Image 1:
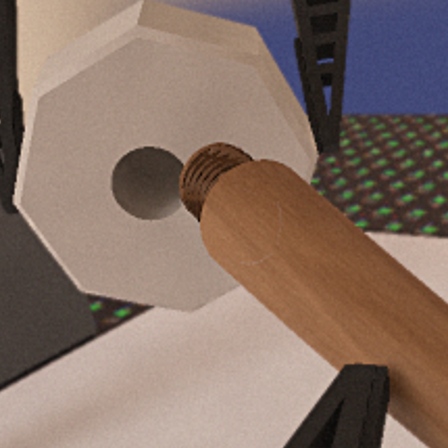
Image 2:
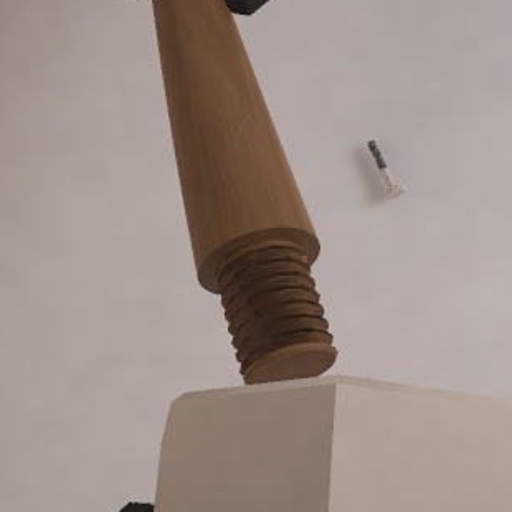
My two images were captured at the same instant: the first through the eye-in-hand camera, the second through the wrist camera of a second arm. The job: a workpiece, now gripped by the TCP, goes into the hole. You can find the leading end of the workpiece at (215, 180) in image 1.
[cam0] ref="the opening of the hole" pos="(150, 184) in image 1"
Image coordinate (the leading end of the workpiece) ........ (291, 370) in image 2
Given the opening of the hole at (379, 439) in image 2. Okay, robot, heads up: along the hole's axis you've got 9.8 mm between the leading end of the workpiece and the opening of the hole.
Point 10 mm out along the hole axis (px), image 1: (148, 206)
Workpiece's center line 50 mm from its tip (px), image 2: (221, 128)
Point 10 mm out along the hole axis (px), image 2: (382, 378)
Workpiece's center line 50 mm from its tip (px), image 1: (334, 287)
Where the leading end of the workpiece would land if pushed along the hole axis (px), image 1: (214, 159)
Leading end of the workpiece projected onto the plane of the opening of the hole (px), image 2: (286, 431)
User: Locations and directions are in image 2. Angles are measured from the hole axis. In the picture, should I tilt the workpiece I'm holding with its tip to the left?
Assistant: Yes
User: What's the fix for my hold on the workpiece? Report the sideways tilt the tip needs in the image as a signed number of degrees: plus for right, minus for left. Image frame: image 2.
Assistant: -20.9°
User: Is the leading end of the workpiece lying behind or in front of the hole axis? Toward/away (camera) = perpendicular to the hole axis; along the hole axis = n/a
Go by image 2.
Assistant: In front
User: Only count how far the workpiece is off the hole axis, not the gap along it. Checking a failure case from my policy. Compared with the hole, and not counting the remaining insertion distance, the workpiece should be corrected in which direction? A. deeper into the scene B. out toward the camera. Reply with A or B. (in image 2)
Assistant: A
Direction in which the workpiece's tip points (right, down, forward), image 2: [0.33, 0.89, -0.33]
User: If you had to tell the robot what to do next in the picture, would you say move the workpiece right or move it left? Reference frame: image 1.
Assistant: I'd say move it left.
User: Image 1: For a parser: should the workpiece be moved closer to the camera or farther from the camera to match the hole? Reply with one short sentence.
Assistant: It should be moved farther from the camera.
